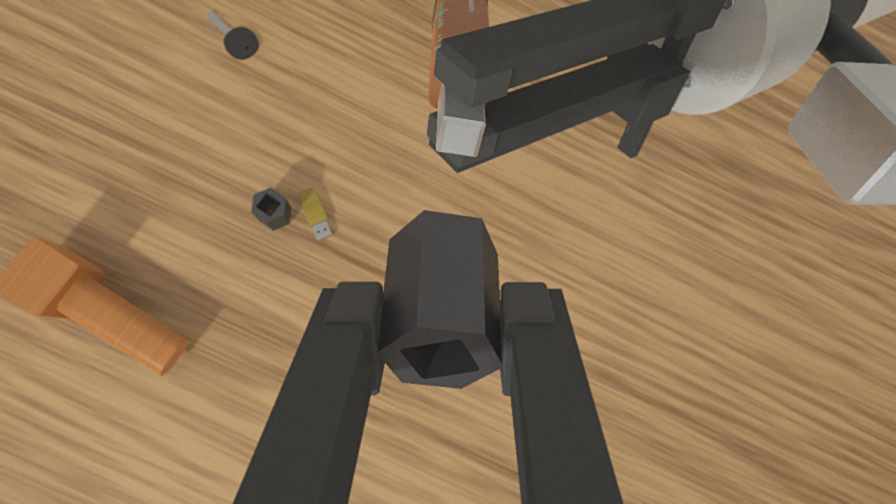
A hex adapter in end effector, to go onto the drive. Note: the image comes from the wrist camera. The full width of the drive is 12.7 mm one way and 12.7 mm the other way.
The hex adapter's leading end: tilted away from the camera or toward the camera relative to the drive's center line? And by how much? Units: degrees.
toward, 2.6°
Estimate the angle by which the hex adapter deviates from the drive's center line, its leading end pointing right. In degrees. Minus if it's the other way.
0.4
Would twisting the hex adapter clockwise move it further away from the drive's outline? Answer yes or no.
No
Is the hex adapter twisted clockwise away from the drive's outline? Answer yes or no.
No
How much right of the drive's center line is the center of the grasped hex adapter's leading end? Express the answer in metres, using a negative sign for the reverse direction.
-0.0040
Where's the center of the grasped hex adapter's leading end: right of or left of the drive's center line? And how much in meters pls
left, 0.0040 m
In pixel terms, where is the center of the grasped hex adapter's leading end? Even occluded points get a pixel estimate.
(444, 245)
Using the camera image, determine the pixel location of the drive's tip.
(460, 140)
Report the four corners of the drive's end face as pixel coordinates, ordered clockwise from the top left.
(445, 122), (481, 127), (474, 157), (439, 151)
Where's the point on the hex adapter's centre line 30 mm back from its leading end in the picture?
(440, 356)
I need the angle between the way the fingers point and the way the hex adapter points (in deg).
21.8°
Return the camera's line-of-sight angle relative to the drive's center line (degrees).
35.9°
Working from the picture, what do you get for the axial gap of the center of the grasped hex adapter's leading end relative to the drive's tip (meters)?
0.0435 m
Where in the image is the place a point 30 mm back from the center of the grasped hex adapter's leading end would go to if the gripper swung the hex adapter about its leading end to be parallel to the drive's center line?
(441, 353)
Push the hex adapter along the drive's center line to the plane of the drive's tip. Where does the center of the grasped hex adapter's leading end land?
(446, 137)
